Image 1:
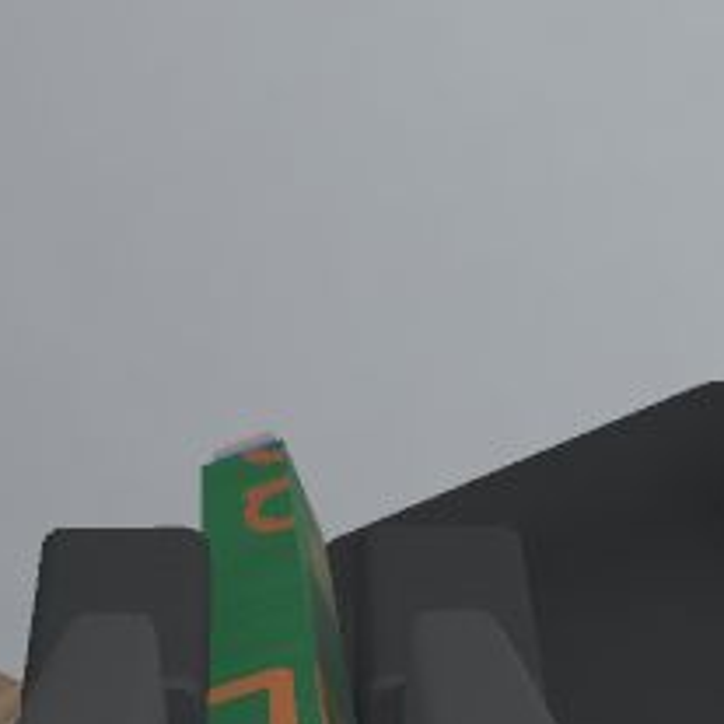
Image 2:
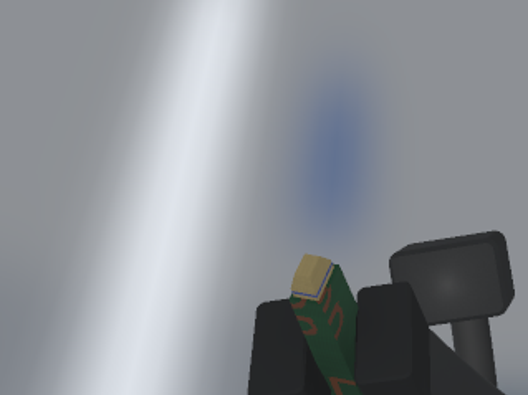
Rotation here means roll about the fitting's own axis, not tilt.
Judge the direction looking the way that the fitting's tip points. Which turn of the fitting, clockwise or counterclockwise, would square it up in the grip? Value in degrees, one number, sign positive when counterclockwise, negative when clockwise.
-19
